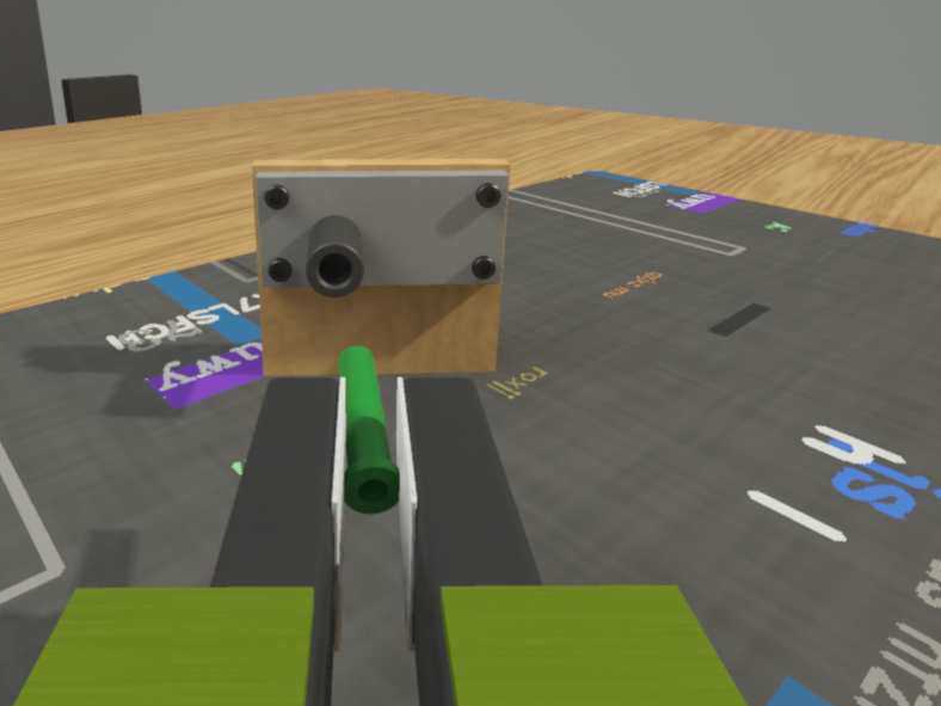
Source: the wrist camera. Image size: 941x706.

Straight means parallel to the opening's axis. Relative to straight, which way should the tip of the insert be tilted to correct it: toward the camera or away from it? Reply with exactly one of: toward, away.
away
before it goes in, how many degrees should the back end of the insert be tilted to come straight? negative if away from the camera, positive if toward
+5.4°
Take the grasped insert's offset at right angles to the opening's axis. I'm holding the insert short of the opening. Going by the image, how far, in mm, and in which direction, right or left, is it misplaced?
4.2 mm, right
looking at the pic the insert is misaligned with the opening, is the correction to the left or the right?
to the left
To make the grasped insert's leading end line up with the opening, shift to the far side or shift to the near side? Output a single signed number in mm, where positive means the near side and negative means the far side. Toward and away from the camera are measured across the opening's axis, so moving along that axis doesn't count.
1.5
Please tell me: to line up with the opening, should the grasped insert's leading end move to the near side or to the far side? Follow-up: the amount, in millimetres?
1.5 mm to the near side
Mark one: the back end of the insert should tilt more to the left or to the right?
left
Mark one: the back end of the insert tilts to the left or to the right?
right
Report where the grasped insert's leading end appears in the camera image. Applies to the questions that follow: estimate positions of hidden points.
(355, 361)
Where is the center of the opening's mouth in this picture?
(334, 271)
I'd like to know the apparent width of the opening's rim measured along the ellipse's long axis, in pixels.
33
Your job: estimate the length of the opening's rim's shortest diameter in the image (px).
31
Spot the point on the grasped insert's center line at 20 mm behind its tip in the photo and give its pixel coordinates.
(365, 431)
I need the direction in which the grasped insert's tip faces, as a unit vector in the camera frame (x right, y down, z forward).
[-0.09, -0.43, 0.90]
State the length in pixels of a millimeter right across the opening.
4.1
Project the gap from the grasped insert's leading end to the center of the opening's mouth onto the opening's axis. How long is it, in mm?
43.1 mm
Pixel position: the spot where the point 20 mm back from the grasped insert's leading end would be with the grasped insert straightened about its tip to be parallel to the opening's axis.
(358, 421)
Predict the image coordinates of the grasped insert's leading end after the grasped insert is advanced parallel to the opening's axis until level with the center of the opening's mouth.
(351, 276)
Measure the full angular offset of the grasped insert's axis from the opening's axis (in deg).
6.1
